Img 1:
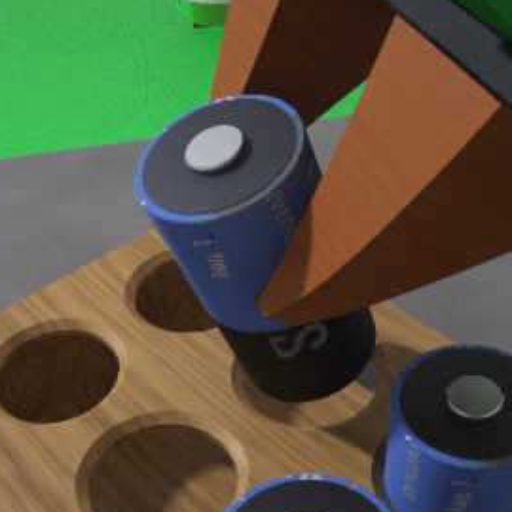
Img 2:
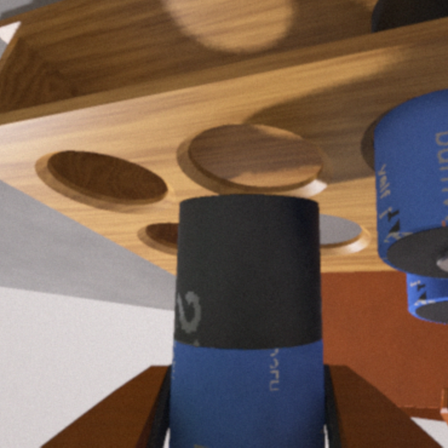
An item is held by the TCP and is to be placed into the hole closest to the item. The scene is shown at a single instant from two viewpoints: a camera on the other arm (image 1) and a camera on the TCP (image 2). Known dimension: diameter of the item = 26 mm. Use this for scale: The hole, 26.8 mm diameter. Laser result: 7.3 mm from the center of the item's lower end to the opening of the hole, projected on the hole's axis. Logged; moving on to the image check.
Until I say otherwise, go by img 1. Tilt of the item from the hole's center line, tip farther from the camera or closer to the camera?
Farther
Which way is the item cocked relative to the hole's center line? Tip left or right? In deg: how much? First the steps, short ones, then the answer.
Tip at (308, 342)
50 mm back along its center line: (216, 152)
If it were straight, that would be at (301, 102)
The difference has a component of 83.3 px left
At about 6.83 px/mm, that's 83.3 / 6.83 = 12.2 mm
Its tail end leans asin(12.2 / 50) = 14° that way, so its tip points right
So: Right, 14°
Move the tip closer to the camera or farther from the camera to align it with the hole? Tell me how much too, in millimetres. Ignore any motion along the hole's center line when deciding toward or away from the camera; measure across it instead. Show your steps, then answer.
Img 1: tip at (308, 342), hole at (310, 369)
Img 2: tip at (249, 202), hole at (254, 169)
Let g be the gap along the axis, d the offset away from img 1's camera, and s the offset to the right in img 1
s ≈ -0.1 mm
In img 1 it looks 5.1 mm out along the axis: 0.69 g + 0.72 d = 5.1
In img 2 it looks 6.4 mm out along the axis: 0.88 g - 0.14 d - 0.46 s = 6.4
Solving: g = 7.2 mm, d = 0.1 mm
So: Closer, 0.1 mm
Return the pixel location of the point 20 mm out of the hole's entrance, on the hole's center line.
(307, 291)
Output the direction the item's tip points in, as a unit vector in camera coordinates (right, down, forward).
[0.28, 0.65, 0.71]
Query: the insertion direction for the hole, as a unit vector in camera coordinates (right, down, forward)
[0.04, 0.81, 0.58]
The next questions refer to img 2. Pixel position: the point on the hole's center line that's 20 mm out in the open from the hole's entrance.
(241, 269)
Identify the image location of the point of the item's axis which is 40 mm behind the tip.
(247, 441)
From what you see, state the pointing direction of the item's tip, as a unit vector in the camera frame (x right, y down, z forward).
[0.00, -0.97, 0.23]
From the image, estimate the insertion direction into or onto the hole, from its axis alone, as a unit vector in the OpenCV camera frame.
[0.09, -0.86, 0.51]
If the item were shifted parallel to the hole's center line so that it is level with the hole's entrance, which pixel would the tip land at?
(254, 169)
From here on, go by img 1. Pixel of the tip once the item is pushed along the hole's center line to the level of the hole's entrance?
(309, 369)
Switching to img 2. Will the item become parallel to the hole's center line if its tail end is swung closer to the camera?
Yes
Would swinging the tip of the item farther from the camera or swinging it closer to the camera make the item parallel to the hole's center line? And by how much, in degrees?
Farther, 17°
